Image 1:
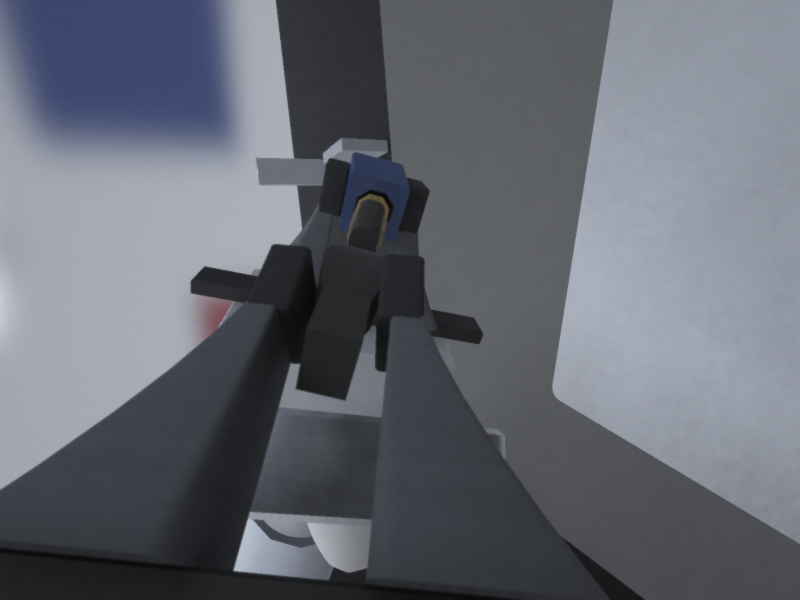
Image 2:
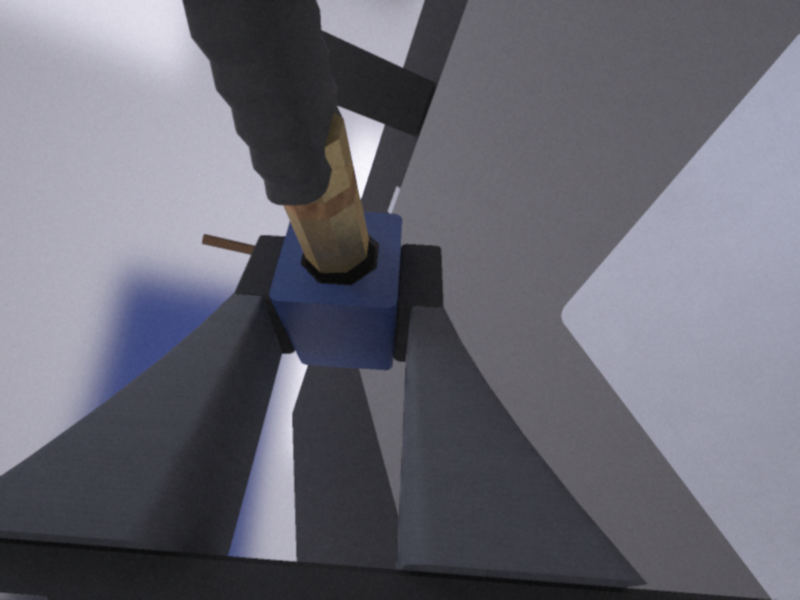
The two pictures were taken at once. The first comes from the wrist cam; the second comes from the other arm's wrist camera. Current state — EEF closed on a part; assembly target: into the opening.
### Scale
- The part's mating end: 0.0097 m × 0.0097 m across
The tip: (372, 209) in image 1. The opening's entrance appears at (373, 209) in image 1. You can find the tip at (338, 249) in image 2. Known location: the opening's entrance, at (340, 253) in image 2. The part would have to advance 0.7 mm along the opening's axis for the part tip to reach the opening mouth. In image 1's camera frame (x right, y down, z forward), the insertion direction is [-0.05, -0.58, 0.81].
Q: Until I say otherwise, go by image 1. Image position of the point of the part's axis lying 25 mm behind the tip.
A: (363, 241)
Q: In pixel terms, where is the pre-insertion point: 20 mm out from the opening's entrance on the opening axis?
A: (374, 236)
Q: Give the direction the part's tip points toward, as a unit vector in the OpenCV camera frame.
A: [0.06, -0.54, 0.84]
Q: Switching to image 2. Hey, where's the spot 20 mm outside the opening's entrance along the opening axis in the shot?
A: (324, 145)
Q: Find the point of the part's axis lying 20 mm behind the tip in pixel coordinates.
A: (302, 137)
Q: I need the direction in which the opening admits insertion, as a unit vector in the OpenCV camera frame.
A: [-0.02, 0.53, 0.85]
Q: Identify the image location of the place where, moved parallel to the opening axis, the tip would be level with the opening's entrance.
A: (338, 252)
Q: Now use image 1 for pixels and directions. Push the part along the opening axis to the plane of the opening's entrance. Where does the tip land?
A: (372, 208)
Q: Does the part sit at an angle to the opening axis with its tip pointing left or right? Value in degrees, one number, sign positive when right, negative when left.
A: +6
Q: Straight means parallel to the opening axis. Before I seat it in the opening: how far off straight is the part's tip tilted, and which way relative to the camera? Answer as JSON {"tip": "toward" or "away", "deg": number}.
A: {"tip": "away", "deg": 3}
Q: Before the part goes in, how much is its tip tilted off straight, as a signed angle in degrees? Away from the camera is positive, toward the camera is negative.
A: +3°
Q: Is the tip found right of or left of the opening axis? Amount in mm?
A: 0.3 mm left
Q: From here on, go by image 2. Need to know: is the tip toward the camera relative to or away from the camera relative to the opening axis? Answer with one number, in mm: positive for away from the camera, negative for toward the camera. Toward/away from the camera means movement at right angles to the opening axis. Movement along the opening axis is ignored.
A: +0.2
